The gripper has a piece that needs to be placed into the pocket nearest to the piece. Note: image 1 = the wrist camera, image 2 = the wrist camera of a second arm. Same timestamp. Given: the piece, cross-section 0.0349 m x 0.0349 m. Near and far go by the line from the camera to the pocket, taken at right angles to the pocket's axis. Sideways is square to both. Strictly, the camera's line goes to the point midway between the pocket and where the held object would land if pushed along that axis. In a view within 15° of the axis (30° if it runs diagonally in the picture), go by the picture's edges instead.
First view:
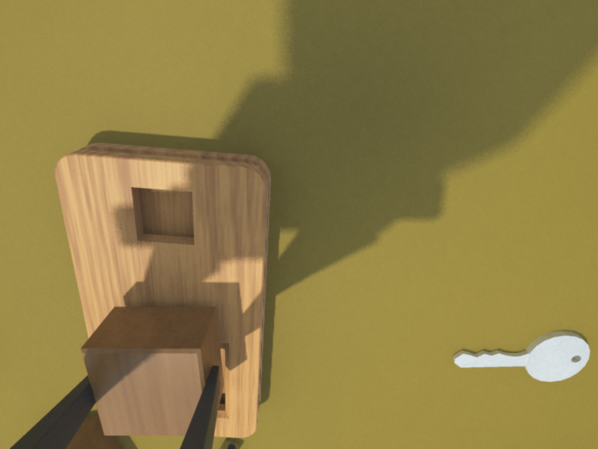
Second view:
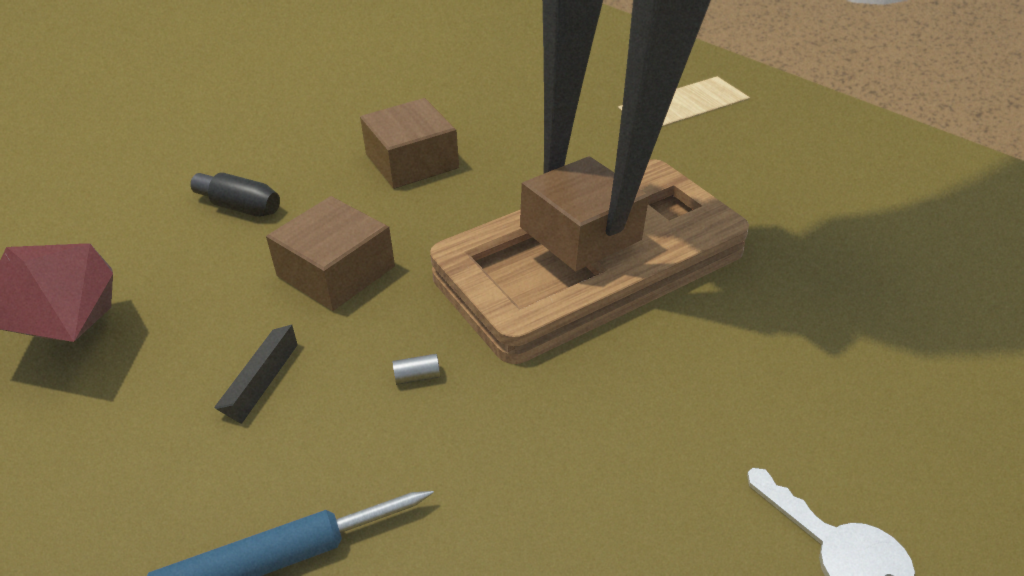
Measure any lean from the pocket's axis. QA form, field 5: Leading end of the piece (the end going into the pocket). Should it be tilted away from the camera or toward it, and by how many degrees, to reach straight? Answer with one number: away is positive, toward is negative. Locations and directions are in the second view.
2°

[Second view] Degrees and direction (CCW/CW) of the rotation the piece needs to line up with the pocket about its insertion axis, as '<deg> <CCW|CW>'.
5 CW

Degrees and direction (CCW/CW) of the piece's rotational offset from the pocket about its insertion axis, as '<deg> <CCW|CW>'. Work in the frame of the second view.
5 CCW

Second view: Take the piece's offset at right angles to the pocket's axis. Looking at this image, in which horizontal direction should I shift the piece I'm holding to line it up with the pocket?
To the left.

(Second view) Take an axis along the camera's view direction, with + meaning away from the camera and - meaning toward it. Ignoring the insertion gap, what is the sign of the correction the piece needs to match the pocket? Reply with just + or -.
-

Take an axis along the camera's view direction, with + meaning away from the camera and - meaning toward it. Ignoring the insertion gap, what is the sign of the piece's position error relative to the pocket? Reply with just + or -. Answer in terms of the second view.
+

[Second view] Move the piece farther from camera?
No

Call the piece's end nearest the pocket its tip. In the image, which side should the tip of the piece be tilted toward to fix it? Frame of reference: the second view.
Right
